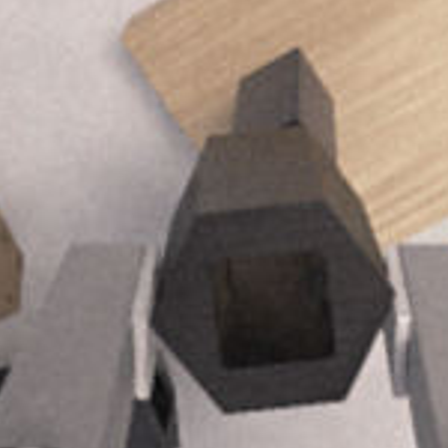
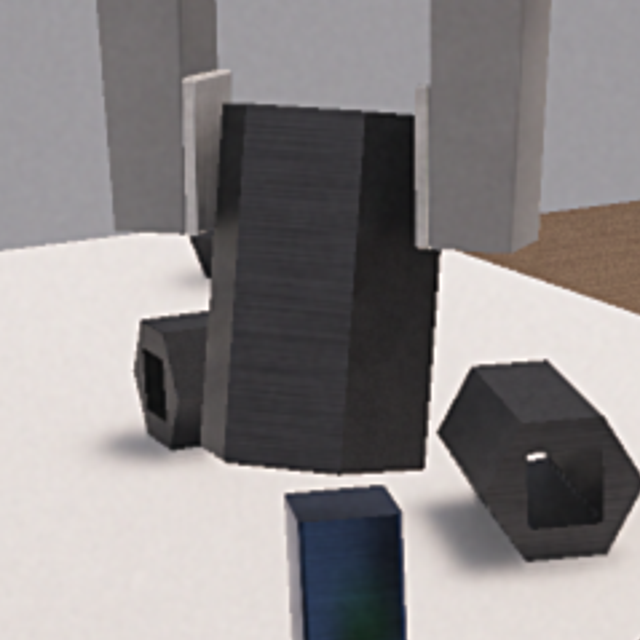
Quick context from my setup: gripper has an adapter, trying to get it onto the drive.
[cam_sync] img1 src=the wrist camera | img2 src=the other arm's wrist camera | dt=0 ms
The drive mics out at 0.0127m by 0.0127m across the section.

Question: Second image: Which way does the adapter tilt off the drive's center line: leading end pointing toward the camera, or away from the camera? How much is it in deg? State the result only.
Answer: 9° toward
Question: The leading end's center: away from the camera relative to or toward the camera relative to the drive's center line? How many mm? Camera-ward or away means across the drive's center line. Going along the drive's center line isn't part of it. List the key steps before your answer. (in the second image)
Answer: The second image: leading end at (311, 459), drive at (342, 503)
The first image: leading end at (266, 211), drive at (283, 172)
Let g be the gap along the axis, d the offset away from the second image's camera, and s the offset to the right in the second image
s ≈ -3.5 mm
In the second image it looks 5.4 mm out along the axis: 0.96 g + 0.3 d = 5.4
In the first image it looks 5.7 mm out along the axis: 0.41 g - 0.82 d - 0.39 s = 5.7
Solving: g = 6.3 mm, d = -2.1 mm
=> 2.1 mm toward
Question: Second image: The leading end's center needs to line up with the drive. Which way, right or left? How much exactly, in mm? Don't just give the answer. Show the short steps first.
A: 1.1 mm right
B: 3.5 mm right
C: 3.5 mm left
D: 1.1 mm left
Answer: Leading end at (311, 459), drive at (342, 503)
Gap along the axis ≈ 6.3 mm
Pushed straight on, it lands at (313, 509)
Its miss has a component of 28.9 px left
Scale that way ≈ 8.33 px/mm
Offset = 28.9 / 8.33 = 3.5 mm
=> B
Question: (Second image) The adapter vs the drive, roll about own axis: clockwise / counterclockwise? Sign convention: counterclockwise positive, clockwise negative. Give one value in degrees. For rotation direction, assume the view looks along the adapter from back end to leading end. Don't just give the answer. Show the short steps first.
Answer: Across its leading end, its midline runs from (206, 448) to (418, 470)
Matched to the drive, that would run from (201, 453) to (419, 464)
So it's rolled about 26° clockwise
=> -26
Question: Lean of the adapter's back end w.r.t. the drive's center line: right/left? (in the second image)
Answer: Right
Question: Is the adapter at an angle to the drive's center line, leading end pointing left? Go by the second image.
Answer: Yes
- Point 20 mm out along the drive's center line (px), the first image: (280, 234)
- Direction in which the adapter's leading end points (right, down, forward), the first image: [-0.03, -0.22, 0.98]
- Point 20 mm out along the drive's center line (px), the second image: (334, 341)
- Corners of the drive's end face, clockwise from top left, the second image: (282, 493), (384, 483), (404, 513), (298, 523)
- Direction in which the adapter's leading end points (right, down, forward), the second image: [-0.07, 0.99, 0.10]
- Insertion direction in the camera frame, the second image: [0.05, 0.97, 0.25]
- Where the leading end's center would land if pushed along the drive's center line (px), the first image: (267, 192)
